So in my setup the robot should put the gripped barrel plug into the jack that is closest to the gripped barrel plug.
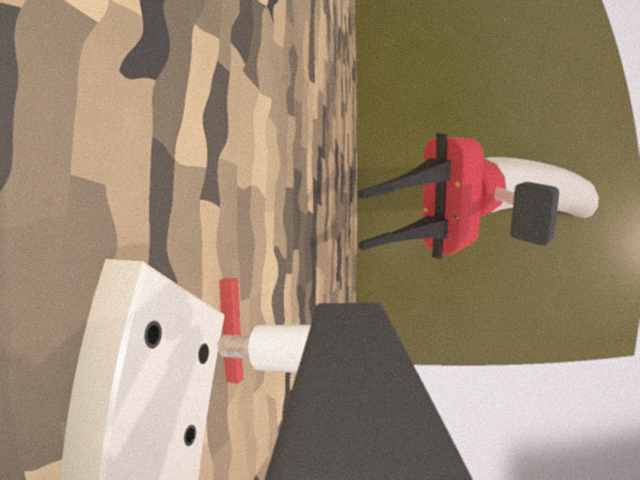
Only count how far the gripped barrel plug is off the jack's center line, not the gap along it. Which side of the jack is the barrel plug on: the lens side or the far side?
the lens side

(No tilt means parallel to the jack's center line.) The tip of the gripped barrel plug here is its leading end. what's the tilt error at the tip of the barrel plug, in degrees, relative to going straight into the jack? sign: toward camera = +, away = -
-6°

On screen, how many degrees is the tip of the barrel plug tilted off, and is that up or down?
4°, down
